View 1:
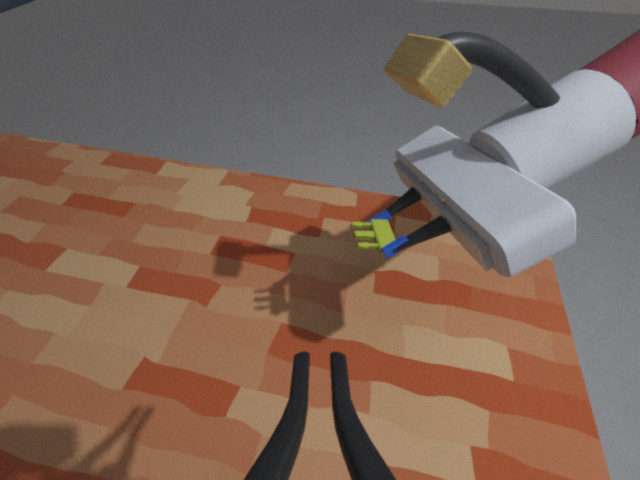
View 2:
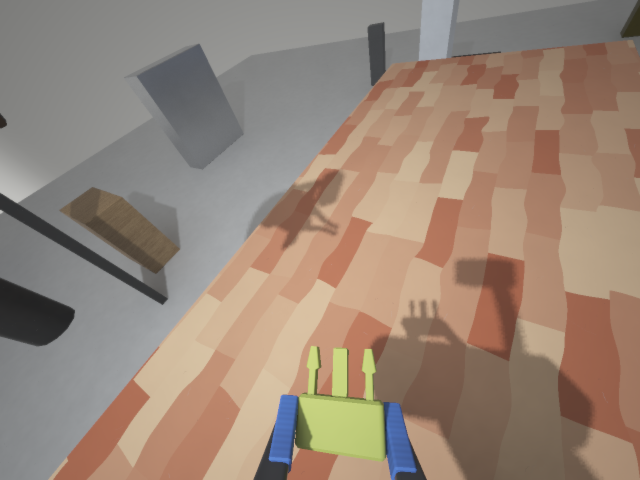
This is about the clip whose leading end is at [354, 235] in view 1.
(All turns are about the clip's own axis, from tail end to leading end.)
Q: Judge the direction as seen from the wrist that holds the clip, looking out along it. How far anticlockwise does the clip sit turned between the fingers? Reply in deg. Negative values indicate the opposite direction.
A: 15
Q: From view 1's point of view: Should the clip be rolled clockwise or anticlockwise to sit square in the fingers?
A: anticlockwise
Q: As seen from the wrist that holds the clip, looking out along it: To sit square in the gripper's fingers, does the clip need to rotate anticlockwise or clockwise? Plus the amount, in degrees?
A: 15 degrees clockwise
